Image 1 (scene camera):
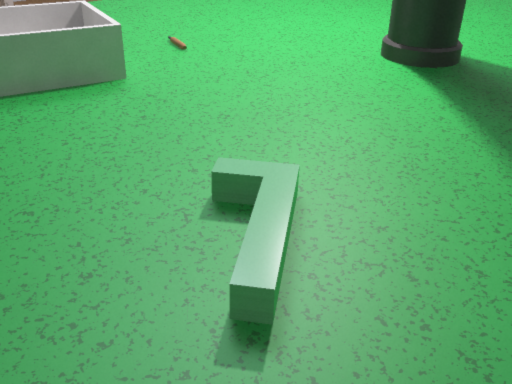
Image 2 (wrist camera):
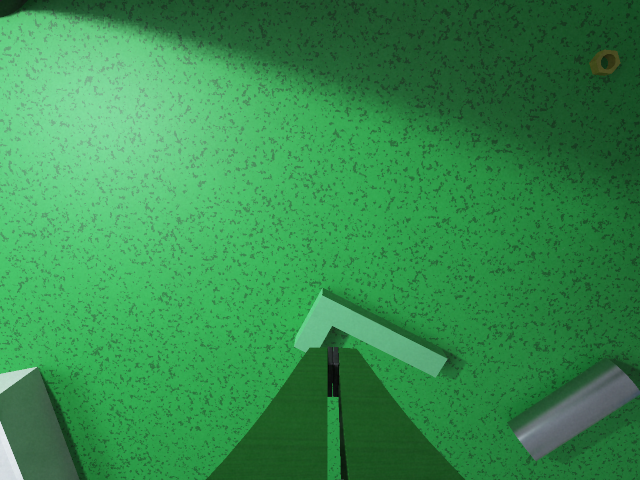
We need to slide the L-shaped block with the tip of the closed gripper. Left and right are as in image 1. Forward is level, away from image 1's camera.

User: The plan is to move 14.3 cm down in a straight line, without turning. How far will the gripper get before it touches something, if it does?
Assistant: All the way
